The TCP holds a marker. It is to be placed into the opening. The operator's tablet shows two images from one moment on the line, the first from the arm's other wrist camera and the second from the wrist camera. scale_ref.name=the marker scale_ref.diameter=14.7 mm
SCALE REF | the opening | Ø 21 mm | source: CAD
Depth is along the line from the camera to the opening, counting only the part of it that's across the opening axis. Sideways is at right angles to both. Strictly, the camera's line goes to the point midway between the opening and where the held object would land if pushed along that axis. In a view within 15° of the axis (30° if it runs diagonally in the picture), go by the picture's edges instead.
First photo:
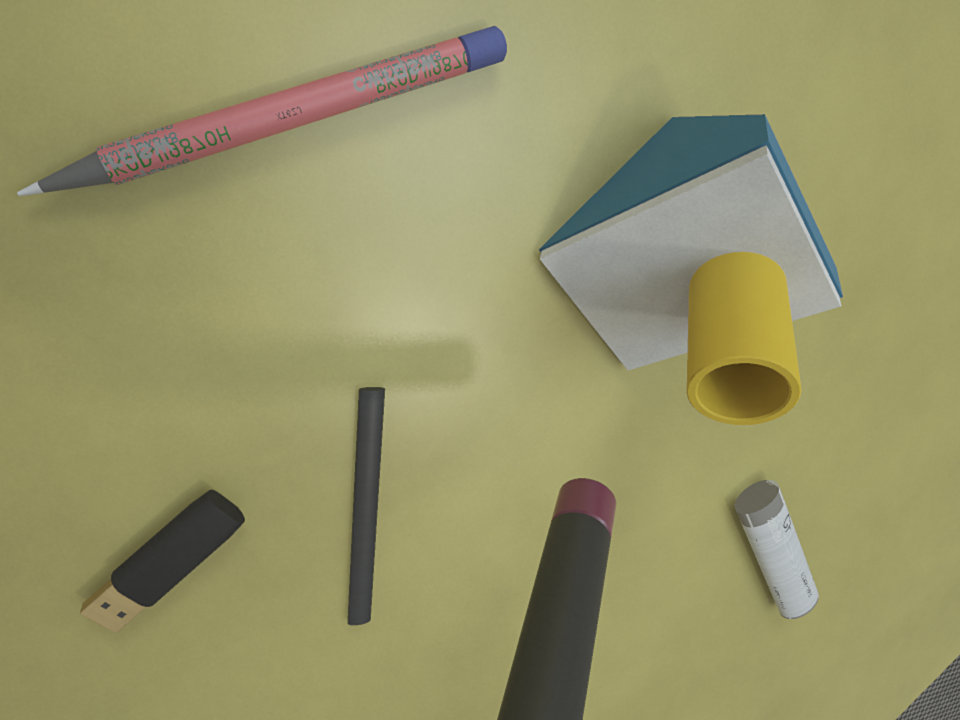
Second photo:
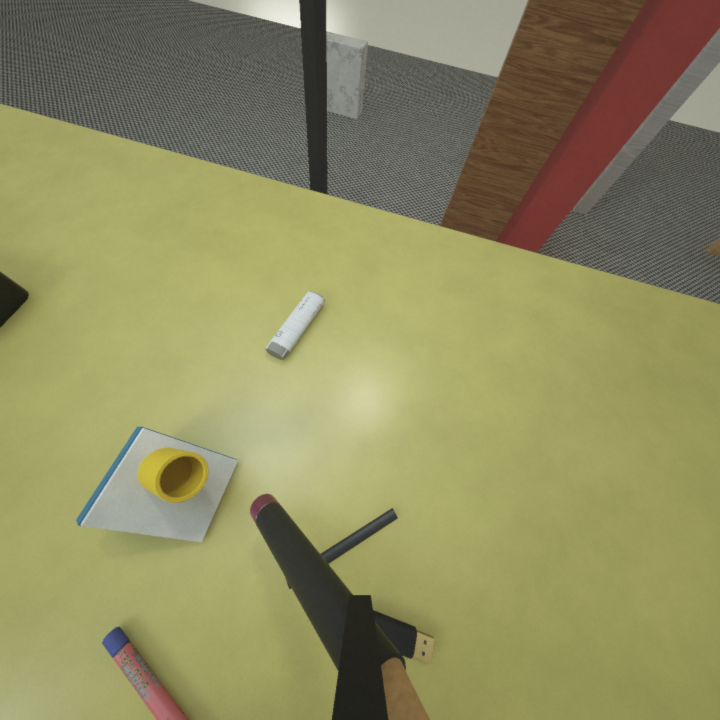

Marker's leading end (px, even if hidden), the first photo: x=587, y=497
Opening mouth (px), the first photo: x=742, y=393
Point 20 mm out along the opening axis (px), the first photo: x=745, y=460
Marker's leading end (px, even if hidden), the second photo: x=263, y=506
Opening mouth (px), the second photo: x=183, y=476
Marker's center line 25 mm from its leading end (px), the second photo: x=277, y=528
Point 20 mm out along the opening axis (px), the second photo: x=196, y=481
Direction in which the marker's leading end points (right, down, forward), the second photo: [-0.58, -0.01, 0.82]
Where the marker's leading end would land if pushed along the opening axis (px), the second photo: x=242, y=498
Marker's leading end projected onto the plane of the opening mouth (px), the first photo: x=598, y=421

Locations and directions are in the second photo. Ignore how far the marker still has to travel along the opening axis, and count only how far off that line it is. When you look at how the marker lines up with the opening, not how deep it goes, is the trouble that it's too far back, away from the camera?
Yes

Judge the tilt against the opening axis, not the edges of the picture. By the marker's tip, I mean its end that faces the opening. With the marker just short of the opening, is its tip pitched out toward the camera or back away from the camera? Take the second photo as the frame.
Back away from the camera

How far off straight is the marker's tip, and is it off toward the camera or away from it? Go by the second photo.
5.6°, away from the camera

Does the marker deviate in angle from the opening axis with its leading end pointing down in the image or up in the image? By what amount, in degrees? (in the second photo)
Up, 14.9°
